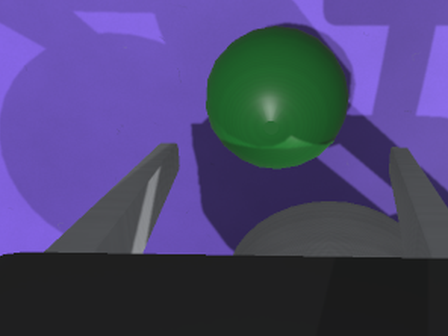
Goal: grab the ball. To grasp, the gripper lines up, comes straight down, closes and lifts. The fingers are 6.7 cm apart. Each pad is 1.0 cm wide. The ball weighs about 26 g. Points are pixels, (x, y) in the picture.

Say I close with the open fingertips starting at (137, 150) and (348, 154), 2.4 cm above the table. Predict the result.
A finger catches its edge, and pushes it aside.
